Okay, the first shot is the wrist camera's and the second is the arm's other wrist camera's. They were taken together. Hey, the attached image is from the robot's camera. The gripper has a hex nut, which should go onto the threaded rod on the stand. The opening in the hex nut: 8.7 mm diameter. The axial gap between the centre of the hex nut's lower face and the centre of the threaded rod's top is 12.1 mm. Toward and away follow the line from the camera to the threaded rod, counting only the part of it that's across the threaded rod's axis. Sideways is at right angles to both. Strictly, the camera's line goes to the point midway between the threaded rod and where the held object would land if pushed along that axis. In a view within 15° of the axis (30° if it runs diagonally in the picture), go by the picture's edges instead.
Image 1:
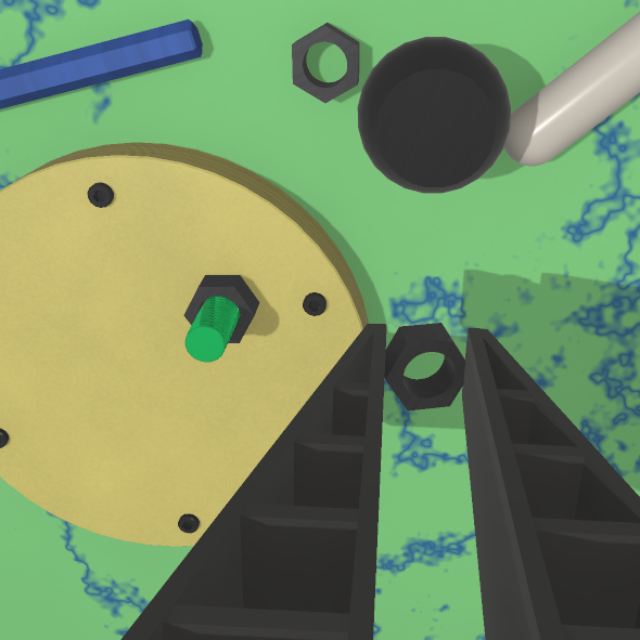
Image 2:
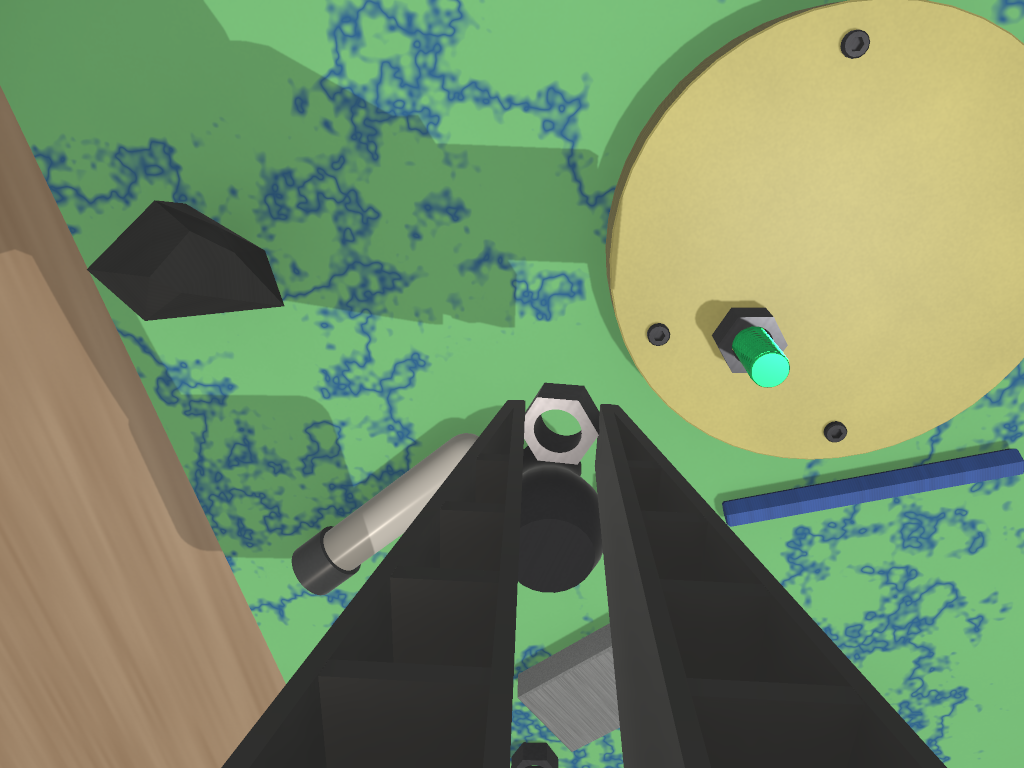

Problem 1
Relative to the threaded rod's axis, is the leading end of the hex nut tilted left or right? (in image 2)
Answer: Right
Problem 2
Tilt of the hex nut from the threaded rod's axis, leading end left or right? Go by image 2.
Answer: Right
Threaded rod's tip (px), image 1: (204, 344)
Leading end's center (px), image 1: (420, 357)
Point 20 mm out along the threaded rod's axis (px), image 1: (178, 398)
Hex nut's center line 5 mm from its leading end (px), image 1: (426, 370)
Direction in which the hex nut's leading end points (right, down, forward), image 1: [-0.17, -0.39, 0.90]
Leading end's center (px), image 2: (564, 414)
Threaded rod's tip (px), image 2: (770, 370)
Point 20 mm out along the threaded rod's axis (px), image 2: (802, 415)
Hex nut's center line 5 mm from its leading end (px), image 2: (559, 426)
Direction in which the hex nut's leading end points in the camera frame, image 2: [0.24, -0.40, 0.88]
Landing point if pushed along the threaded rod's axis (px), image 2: (562, 387)
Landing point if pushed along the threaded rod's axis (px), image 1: (418, 327)
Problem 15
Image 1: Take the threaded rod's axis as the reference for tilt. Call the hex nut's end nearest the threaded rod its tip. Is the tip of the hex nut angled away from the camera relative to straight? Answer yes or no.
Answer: yes
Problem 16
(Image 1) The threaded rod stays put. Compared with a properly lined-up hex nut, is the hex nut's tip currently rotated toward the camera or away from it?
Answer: The tip is rotated 3° away from the camera.
